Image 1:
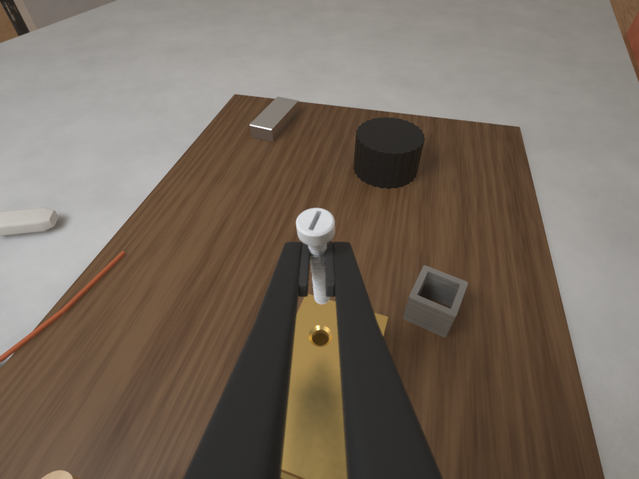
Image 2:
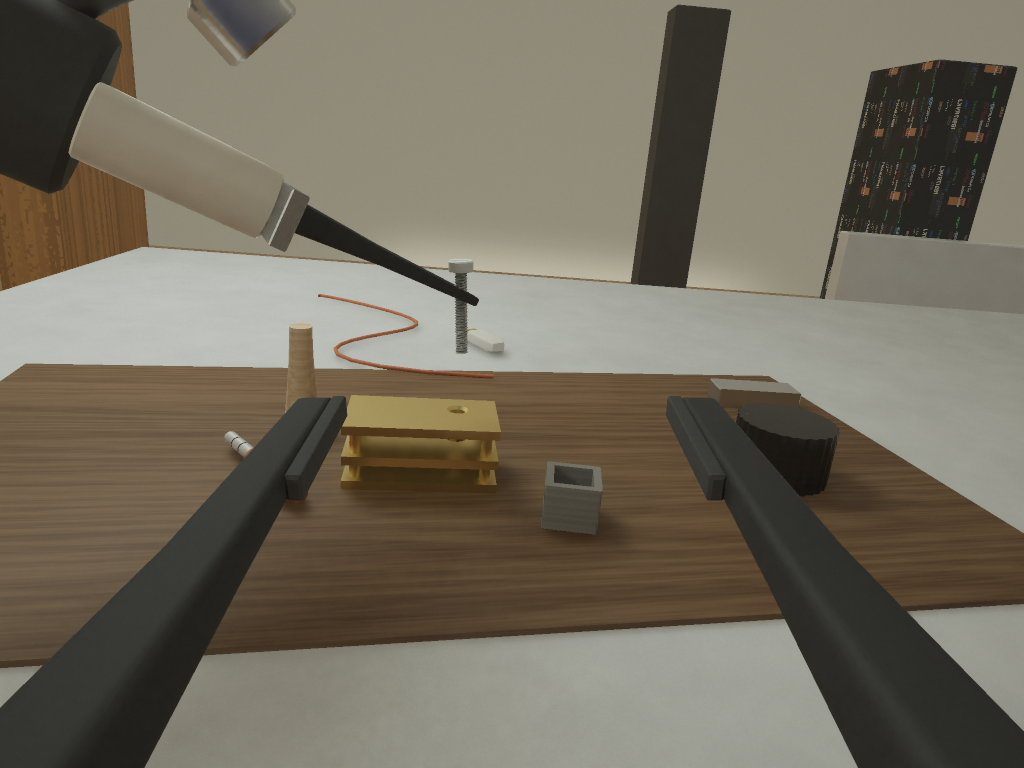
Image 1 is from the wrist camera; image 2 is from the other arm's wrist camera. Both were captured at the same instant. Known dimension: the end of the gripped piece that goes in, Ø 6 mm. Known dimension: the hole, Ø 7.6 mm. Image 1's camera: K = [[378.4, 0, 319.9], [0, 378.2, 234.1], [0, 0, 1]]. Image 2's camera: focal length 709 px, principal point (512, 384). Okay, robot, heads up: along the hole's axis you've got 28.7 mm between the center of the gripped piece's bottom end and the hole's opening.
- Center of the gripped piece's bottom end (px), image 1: (322, 297)
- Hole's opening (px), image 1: (320, 335)
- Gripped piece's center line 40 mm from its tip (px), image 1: (315, 226)
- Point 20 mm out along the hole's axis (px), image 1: (320, 310)
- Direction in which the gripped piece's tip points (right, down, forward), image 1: [0.05, 0.65, 0.75]
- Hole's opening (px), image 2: (457, 409)
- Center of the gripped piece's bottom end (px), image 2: (461, 352)
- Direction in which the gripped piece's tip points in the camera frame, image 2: [-0.01, 0.95, 0.30]
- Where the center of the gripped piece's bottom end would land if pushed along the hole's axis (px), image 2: (458, 410)
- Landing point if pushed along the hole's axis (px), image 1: (321, 335)

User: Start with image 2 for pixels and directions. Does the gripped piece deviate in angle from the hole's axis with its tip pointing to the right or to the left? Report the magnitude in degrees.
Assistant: Right, 4 degrees

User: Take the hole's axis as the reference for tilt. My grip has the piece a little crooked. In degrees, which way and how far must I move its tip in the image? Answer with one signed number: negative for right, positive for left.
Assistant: 4°

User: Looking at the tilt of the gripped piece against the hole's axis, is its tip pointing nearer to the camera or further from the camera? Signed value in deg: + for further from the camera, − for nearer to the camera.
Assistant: -2

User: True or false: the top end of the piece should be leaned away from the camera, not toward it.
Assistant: False

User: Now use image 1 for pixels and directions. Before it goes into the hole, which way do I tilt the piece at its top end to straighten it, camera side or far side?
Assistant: Far side

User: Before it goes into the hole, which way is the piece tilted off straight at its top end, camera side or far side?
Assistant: Camera side
